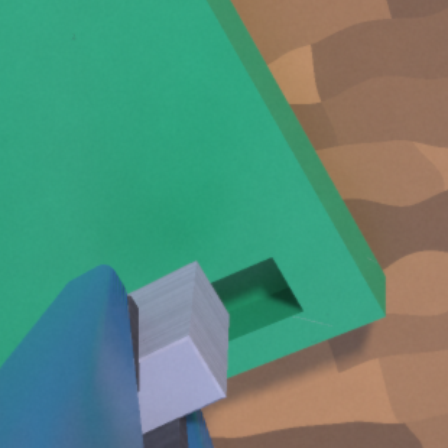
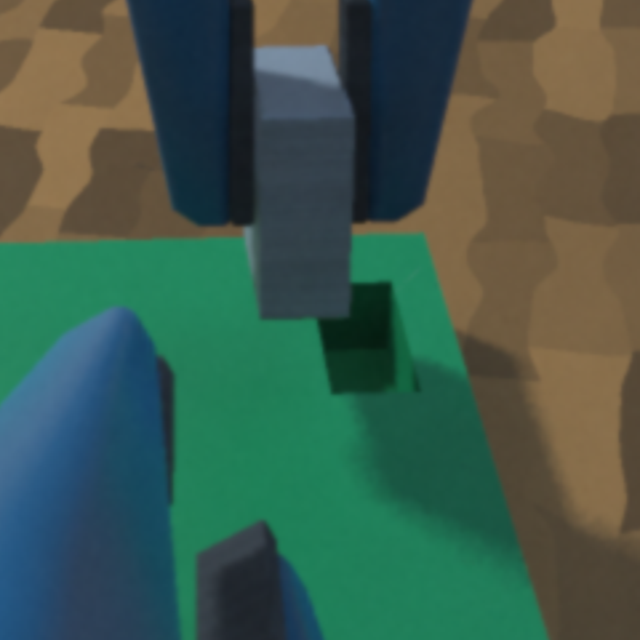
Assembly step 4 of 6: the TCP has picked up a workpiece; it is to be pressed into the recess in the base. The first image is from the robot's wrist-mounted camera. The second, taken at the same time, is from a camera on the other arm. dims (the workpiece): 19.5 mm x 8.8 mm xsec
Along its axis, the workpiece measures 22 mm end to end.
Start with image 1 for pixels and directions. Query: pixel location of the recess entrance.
[226, 309]
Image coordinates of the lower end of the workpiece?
[149, 317]
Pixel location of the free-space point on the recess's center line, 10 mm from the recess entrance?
[216, 346]
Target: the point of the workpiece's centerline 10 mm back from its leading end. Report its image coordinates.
[143, 353]
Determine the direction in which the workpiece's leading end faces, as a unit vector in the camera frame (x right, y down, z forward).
[0.09, -0.28, 0.96]
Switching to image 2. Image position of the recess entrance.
[362, 335]
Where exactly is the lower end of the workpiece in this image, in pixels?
[294, 275]
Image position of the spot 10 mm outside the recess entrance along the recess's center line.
[367, 259]
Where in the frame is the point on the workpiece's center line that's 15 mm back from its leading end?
[296, 141]
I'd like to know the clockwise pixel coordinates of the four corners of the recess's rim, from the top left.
[309, 283], [391, 281], [421, 391], [331, 394]
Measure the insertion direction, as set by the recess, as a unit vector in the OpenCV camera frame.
[0.00, 0.88, 0.47]
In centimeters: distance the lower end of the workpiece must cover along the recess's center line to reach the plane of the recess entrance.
1.18 cm
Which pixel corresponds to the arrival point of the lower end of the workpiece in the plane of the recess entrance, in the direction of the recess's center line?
[290, 367]
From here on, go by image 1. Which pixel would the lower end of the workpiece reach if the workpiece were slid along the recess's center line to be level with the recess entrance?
[165, 275]
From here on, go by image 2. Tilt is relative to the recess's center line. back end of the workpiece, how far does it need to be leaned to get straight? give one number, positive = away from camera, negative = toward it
-8°
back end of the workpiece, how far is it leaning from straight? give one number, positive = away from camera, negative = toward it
+8°
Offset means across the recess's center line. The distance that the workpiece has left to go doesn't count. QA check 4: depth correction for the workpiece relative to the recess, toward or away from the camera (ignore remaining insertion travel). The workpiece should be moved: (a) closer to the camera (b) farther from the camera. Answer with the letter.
b
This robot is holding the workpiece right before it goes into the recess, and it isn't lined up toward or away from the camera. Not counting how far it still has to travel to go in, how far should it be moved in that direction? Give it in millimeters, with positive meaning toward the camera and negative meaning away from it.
-6.6 mm
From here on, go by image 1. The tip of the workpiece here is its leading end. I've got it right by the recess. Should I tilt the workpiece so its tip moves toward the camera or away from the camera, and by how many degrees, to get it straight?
Tip toward the camera, 6°
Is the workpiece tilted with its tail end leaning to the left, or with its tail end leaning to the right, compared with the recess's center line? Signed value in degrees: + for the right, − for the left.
+5
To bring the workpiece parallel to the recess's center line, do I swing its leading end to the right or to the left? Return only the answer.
right
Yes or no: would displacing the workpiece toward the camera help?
No
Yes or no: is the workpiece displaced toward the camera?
Yes
